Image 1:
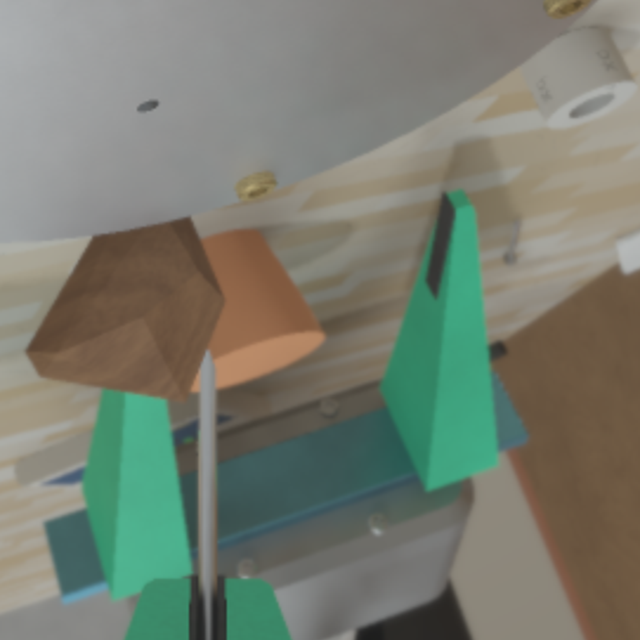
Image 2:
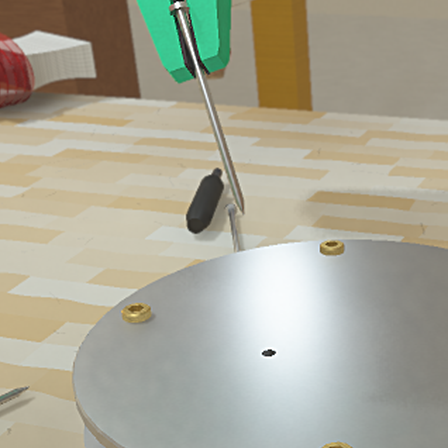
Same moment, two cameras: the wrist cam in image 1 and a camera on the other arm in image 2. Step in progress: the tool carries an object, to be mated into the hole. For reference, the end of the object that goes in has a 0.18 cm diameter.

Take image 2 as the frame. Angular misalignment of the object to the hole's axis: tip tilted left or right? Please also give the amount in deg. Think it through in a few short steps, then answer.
Tip at [243, 215]
30 mm back along its center line: [196, 63]
If it were straight, that would be at [228, 51]
The difference has a component of 34.8 px left
At about 5.69 px/mm, that's 34.8 / 5.69 = 6.1 mm
Its back end leans asin(6.1 / 30) = 12° that way, so its tip points right
Answer: Right, 12°
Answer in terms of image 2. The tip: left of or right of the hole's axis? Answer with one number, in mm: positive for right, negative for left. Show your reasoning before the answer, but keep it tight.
Tip at [243, 215], hole at [268, 353]
Gap along the axis ≈ 29.7 mm
Pushed straight in, it lands at [257, 353]
Its miss has a component of 11.5 px left
Scale that way ≈ 5.06 px/mm
Offset = 11.5 / 5.06 = 2.3 mm
Answer: -2.3
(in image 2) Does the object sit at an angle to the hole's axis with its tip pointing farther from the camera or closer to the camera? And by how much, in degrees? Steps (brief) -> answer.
If it were straight, the object would be seen about 69° from end-on
It's seen about 101° from end-on
Its back end leans 101 - 69 = 32° farther from the camera, so its tip points closer to the camera
Answer: Closer, 32°
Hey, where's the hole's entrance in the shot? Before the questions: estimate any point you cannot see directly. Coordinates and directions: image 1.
[148, 106]
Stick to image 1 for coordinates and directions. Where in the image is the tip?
[207, 350]
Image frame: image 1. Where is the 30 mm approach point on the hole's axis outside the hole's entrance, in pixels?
[228, 346]
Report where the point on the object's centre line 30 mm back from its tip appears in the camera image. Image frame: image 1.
[207, 609]
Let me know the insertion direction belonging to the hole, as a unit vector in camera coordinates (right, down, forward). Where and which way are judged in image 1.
[-0.31, -0.85, 0.43]
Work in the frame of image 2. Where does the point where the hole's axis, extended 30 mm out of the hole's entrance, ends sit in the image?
[256, 213]
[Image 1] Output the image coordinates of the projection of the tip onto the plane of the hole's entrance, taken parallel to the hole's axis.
[129, 112]
